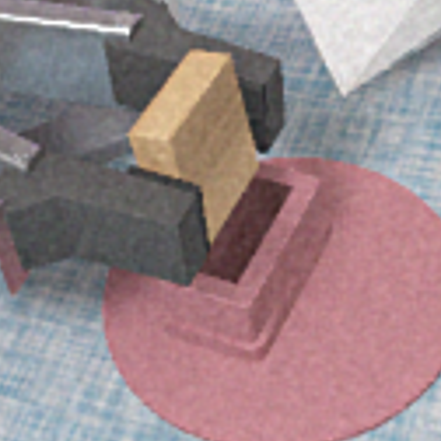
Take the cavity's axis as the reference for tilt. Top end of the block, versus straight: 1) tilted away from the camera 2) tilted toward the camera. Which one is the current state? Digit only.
1
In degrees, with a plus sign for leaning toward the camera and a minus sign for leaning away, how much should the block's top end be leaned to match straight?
+6°
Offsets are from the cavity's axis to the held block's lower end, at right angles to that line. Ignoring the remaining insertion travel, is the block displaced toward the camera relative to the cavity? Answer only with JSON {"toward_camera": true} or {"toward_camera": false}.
{"toward_camera": true}
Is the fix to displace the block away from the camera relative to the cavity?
Yes
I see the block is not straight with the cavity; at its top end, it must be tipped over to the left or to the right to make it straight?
It must be tipped to the right.
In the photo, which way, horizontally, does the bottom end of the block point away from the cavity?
Right
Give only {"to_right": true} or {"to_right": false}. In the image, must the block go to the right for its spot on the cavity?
{"to_right": true}
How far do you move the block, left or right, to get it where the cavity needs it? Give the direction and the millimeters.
5.0 mm right
